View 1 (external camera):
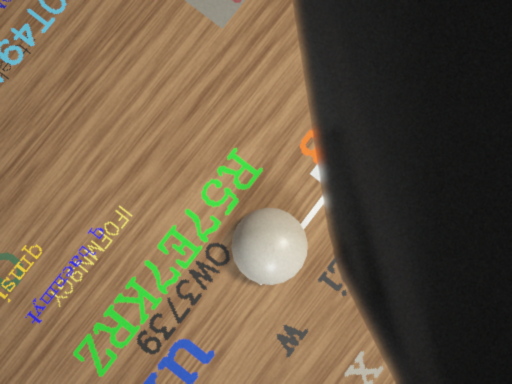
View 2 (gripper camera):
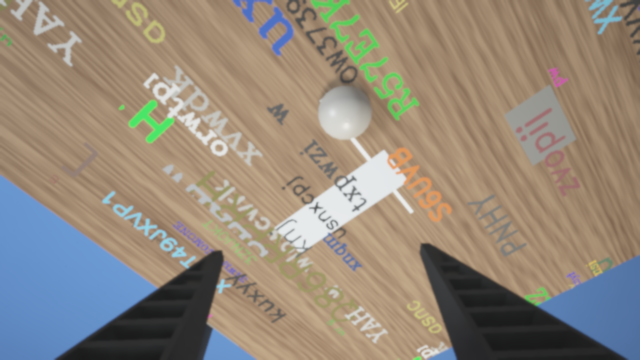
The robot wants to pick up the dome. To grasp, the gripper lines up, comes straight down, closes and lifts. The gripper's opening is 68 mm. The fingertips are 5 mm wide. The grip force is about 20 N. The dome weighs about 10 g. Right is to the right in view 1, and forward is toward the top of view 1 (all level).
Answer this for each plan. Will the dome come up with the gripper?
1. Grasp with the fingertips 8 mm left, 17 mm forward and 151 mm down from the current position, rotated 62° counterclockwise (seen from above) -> Yes.
